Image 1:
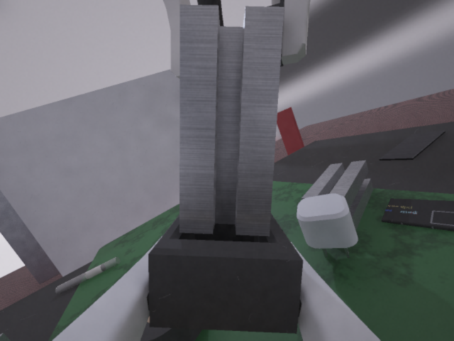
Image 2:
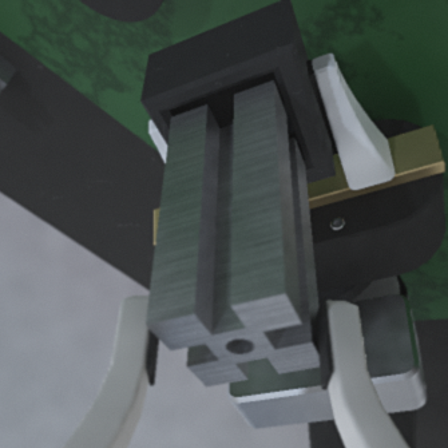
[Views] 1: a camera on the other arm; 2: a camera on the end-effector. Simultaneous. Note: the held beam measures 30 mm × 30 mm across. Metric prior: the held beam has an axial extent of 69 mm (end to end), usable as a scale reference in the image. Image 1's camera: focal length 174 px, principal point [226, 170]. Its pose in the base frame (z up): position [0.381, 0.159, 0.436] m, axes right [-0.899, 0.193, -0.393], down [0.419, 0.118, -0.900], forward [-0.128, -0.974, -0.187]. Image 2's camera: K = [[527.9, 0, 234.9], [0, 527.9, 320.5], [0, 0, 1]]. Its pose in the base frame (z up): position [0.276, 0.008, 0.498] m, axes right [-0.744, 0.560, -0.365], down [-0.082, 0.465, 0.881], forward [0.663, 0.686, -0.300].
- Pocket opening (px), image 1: [224, 219]
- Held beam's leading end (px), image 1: [225, 217]
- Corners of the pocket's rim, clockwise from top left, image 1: [195, 206], [255, 208], [270, 239], [177, 236]
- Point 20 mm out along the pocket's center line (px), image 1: [226, 172]
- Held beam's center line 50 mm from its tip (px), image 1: [229, 92]
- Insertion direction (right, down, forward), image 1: [-0.03, 0.99, 0.11]
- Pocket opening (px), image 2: [240, 140]
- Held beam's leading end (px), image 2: [241, 142]
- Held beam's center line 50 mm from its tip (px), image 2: [240, 278]
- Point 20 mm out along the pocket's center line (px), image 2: [240, 188]
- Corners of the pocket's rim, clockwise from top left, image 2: [168, 114], [273, 75], [305, 164], [213, 192]
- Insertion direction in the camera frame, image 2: [0.01, -0.83, 0.56]
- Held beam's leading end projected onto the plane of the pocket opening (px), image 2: [241, 140]
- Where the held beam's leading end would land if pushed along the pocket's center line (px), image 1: [225, 219]
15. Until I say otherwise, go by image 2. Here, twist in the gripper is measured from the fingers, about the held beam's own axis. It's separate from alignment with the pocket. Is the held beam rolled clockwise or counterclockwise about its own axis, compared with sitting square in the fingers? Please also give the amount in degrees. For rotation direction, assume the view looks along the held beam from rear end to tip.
Counterclockwise, 24°
